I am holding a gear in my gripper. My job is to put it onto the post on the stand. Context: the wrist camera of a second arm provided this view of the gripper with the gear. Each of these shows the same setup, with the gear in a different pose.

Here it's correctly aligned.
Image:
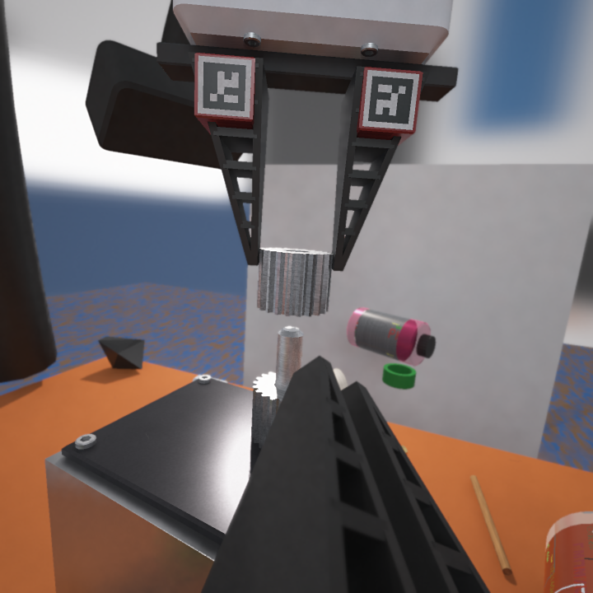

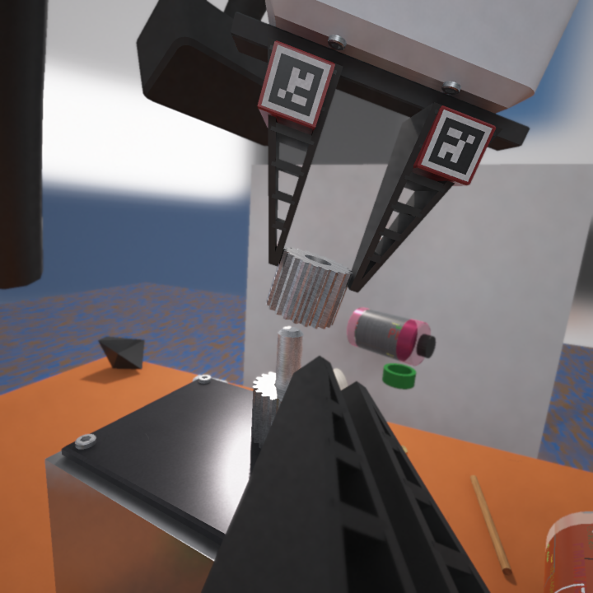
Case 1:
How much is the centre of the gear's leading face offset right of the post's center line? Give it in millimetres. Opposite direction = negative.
2.8

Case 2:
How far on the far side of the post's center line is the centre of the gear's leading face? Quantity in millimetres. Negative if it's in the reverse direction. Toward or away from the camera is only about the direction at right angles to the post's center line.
1.7

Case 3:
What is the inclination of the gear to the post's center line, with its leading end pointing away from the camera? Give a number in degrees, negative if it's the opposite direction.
6

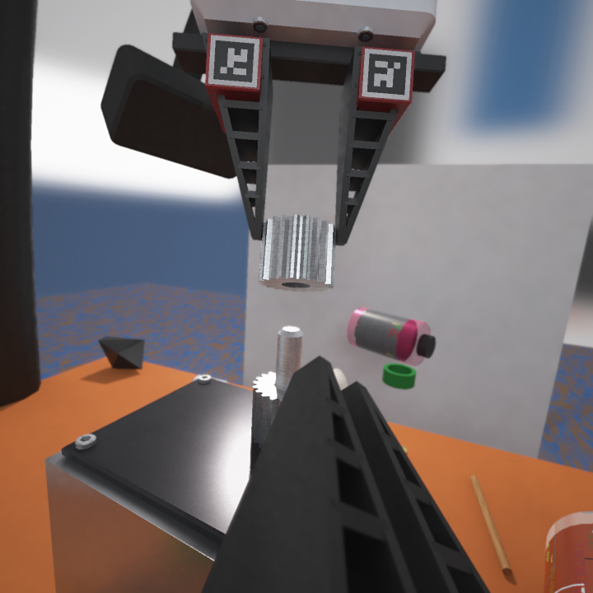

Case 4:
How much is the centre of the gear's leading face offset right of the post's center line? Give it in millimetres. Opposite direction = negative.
0.7

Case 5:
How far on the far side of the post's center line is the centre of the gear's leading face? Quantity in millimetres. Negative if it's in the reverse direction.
-4.6

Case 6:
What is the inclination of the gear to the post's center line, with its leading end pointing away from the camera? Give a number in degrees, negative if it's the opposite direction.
-20

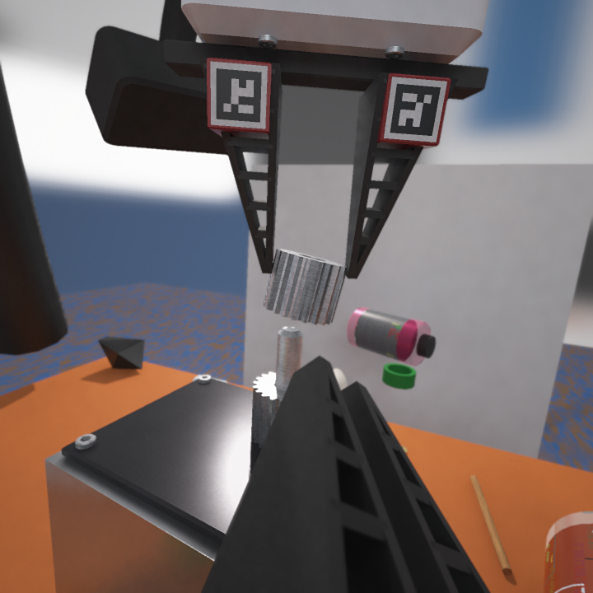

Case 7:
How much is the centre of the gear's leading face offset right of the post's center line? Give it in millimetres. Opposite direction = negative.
2.1

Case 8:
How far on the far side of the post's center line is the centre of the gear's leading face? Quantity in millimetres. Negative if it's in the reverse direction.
-0.2

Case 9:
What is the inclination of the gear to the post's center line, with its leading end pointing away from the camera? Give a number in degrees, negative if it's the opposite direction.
-1
